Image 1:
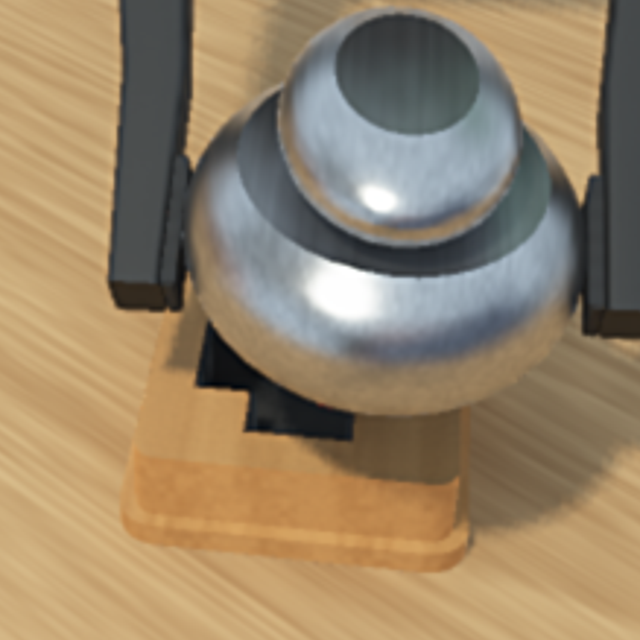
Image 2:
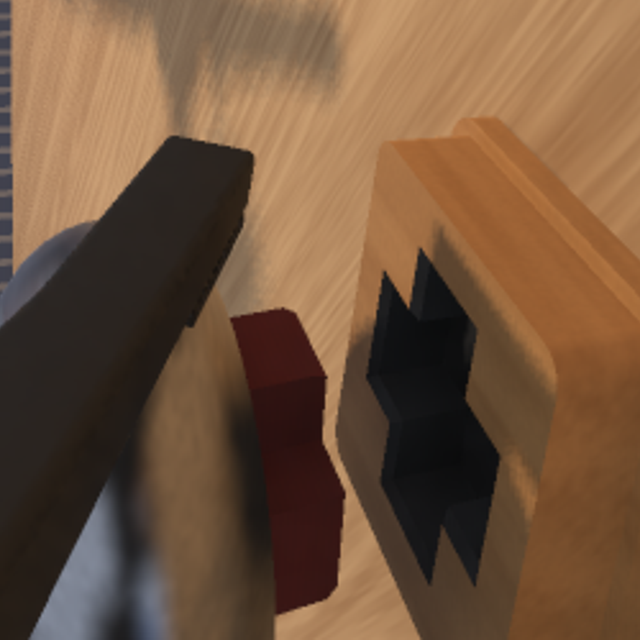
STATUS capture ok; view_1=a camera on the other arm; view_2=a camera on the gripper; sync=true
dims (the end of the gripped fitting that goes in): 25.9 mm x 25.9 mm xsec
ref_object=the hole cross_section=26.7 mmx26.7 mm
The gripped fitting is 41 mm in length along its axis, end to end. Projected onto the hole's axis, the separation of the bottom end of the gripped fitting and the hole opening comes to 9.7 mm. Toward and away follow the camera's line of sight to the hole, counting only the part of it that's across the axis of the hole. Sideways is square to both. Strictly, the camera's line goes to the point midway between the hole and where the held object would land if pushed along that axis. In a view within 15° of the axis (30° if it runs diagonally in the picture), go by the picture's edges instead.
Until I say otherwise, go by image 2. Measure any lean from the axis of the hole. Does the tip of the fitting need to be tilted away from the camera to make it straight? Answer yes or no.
yes
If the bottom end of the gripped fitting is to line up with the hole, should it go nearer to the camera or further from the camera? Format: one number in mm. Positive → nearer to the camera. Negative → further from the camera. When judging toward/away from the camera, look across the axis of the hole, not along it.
10.1
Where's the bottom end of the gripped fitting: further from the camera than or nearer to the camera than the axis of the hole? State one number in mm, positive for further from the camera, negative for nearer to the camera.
10.1
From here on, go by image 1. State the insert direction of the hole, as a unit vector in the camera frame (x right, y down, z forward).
[-0.01, 0.83, 0.56]
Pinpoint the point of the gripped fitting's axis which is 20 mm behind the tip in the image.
(384, 218)
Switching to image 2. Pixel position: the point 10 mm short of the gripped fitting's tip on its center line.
(204, 472)
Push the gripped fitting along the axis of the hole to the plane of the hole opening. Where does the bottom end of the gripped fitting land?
(389, 430)
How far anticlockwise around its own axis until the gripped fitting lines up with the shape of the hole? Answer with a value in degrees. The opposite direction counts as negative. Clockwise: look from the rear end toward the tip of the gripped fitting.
-1
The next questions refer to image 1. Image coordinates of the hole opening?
(307, 362)
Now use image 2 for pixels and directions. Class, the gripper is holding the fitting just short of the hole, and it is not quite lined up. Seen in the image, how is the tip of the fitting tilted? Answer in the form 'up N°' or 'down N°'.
up 2°
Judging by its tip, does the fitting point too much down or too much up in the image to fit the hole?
up
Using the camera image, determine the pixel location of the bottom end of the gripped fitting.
(302, 448)
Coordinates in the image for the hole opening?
(424, 412)
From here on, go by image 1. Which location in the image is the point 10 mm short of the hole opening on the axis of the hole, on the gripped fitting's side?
(309, 304)
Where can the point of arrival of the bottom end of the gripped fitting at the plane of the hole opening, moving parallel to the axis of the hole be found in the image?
(361, 401)
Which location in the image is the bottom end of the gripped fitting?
(365, 344)
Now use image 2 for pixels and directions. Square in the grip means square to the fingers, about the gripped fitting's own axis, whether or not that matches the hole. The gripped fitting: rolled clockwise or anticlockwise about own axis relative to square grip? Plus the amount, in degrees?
1° anticlockwise
